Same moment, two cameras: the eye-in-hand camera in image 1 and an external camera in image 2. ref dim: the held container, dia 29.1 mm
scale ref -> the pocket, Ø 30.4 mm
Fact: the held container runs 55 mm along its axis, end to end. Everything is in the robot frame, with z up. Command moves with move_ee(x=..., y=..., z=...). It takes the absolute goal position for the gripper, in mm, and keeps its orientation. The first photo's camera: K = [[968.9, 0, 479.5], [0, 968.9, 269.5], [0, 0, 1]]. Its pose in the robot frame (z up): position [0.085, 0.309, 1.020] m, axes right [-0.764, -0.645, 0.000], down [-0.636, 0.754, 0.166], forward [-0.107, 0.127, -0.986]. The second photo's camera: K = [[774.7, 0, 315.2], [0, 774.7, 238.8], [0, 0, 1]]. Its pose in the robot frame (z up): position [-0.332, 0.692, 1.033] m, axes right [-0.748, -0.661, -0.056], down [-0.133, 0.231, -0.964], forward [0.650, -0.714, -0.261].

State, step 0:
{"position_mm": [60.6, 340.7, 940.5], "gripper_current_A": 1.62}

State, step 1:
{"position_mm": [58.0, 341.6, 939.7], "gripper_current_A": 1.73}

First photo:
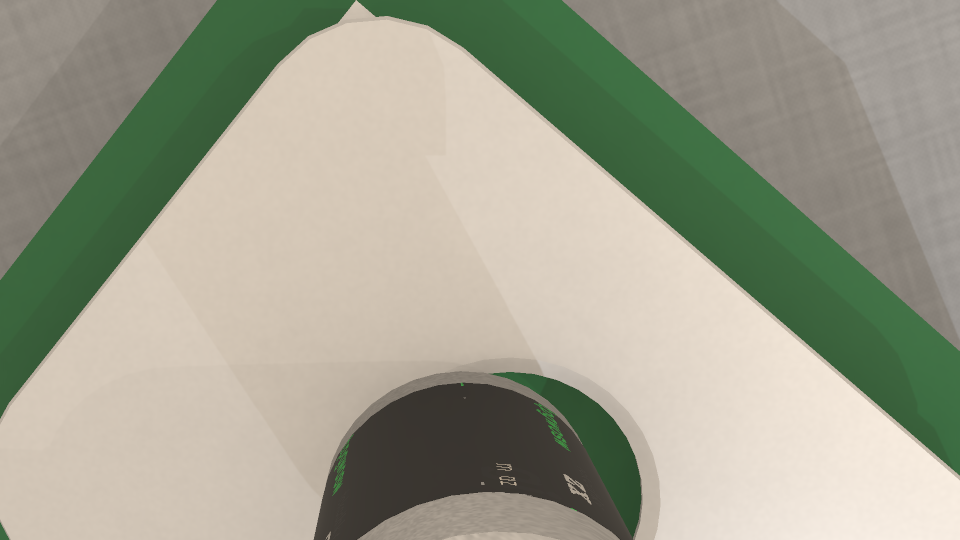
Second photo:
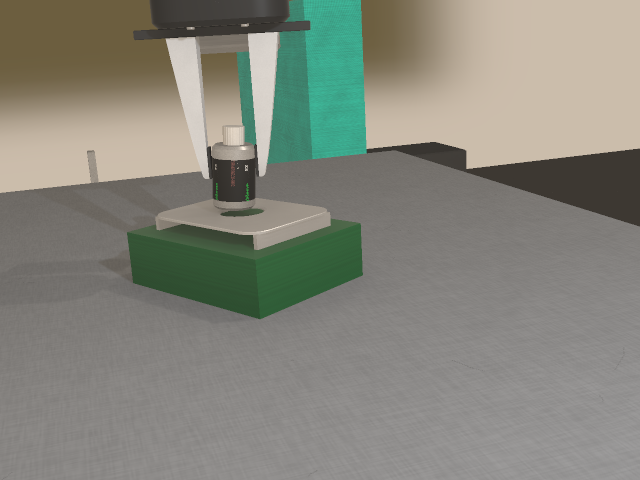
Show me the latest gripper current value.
1.73 A
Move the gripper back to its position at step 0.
move_ee(x=60.6, y=340.7, z=940.5)
